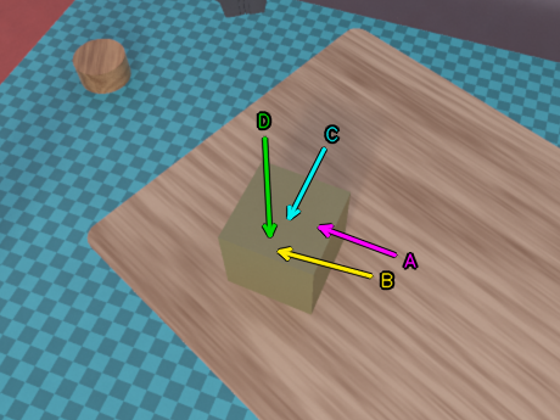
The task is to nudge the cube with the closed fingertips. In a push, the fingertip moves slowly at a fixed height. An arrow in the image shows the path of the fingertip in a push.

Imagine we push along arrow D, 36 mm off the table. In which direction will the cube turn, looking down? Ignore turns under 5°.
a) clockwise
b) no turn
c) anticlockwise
c
